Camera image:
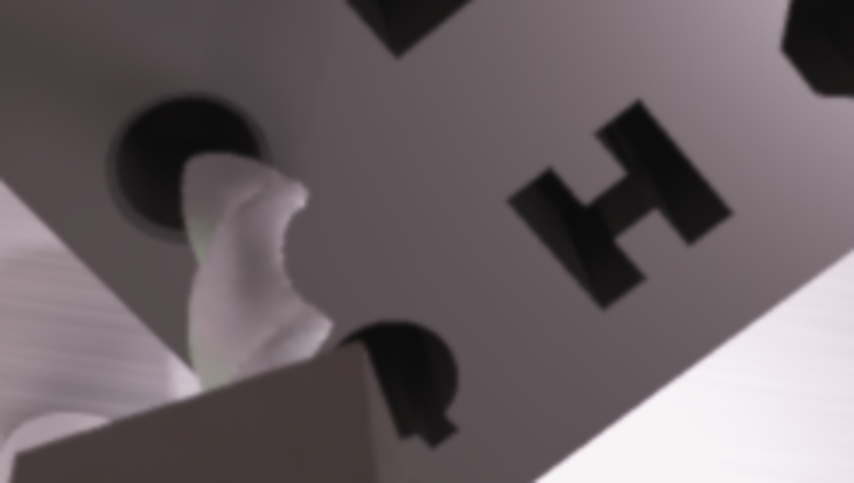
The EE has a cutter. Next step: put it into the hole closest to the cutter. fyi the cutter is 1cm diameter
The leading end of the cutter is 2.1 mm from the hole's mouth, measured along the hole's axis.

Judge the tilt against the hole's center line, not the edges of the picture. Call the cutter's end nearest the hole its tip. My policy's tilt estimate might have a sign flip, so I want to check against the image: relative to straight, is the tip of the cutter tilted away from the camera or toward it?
The tip is tilted away from the camera.

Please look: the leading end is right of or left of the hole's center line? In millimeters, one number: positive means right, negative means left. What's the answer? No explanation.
+4

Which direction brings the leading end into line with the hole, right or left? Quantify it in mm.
4 mm left

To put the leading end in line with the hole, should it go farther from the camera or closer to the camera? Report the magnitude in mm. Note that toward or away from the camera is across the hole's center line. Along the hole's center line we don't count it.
1 mm closer

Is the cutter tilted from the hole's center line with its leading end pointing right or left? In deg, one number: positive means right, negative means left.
+1
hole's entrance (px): x=189, y=169
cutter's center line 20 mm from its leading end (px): x=254, y=283
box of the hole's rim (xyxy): [115, 100, 262, 235]
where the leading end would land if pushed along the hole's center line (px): x=241, y=173
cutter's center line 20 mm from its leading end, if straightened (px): x=259, y=295
